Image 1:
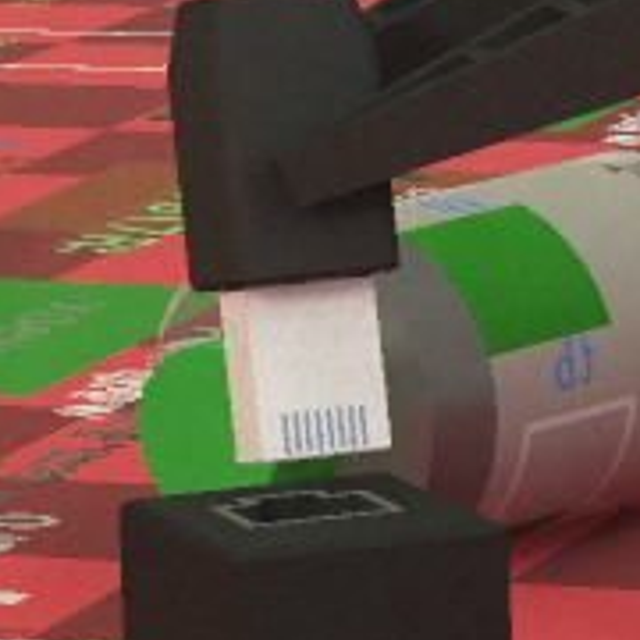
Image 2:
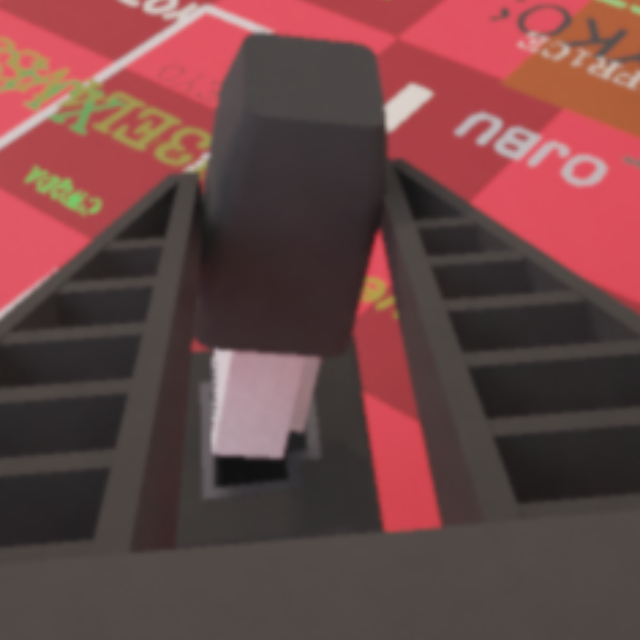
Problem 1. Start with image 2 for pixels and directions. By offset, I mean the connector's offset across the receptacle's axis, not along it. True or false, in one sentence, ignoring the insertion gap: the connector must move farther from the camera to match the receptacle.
True, it must move farther from the camera.
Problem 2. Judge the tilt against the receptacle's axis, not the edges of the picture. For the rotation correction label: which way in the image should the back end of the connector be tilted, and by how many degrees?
Left, 11.6°
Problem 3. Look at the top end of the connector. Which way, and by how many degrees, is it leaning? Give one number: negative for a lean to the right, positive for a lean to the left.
-11.6°
